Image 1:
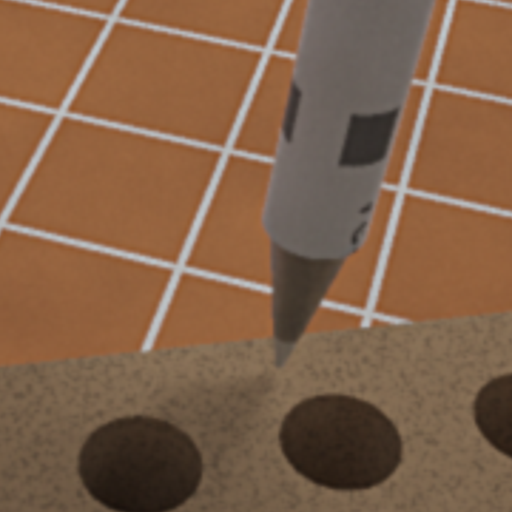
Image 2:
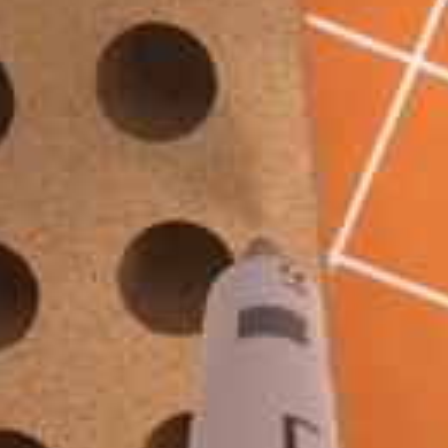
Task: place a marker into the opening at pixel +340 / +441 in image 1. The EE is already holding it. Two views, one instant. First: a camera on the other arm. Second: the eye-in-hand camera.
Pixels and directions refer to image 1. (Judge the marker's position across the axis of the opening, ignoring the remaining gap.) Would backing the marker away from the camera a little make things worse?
Yes
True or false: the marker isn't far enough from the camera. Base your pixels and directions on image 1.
False
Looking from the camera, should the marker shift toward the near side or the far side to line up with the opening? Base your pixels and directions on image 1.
Near side
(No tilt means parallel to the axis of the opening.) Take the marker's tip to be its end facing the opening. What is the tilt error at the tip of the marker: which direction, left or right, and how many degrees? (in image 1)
Left, 2°
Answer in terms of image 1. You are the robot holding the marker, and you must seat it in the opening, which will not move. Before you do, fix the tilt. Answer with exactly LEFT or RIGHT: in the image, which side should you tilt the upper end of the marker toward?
LEFT
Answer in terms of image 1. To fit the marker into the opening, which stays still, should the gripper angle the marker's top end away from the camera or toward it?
Angle the top end 5 degrees toward the camera.
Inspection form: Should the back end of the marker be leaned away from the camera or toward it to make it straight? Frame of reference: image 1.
The back end should be leaned 5° toward the camera.
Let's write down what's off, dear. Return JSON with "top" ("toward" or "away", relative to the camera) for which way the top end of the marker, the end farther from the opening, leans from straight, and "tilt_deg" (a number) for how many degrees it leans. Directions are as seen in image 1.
{"top": "away", "tilt_deg": 5}
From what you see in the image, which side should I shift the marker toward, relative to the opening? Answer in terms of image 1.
The right
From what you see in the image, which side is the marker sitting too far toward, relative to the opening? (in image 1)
The left
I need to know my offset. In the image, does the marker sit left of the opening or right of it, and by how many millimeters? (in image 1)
Left of it, 13 mm
